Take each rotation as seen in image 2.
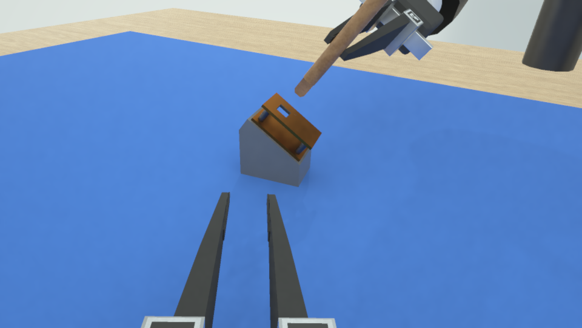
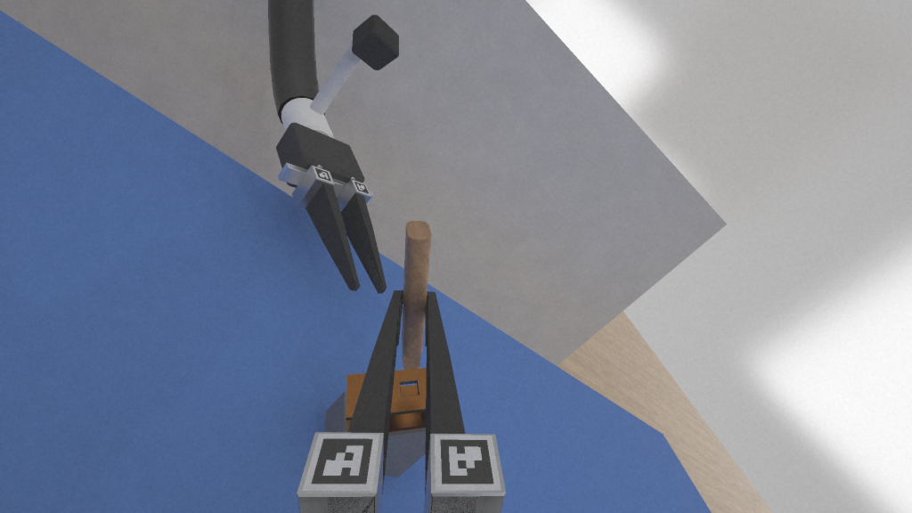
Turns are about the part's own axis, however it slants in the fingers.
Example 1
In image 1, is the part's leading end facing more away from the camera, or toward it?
away
